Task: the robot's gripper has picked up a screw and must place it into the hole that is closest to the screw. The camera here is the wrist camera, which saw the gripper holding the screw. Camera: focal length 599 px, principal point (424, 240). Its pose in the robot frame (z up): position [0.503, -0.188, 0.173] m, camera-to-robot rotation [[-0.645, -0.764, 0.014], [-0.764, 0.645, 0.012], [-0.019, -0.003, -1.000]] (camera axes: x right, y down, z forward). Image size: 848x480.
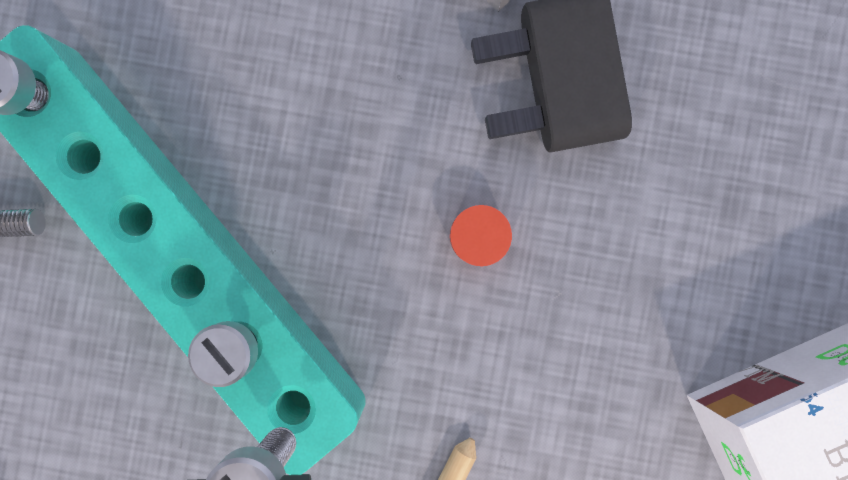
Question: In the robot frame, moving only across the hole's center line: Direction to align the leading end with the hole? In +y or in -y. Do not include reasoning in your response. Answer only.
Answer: -y
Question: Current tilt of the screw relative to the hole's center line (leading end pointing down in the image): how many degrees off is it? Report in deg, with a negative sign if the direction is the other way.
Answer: +0.3
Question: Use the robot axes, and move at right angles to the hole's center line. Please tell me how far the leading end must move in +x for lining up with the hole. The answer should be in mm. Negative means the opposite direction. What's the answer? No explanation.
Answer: +4.0
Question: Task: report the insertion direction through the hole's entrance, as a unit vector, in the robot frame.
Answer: [0.00, 0.00, -1.00]
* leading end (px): (281, 442)
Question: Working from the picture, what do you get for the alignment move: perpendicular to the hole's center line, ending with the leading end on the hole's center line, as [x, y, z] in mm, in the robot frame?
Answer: [4.0, -3.6, 0.0]
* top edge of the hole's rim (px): (291, 392)
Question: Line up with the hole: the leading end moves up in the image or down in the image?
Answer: up
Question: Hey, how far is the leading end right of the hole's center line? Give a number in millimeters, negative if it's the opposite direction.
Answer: -0.2
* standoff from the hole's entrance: 10.1 mm
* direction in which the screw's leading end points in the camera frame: [0.01, 0.01, 1.00]
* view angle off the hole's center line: 20.3°
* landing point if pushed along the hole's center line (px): (290, 429)
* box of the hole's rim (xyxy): [274, 392, 308, 427]
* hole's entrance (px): (291, 409)
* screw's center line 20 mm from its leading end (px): (258, 473)
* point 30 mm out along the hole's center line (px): (258, 448)
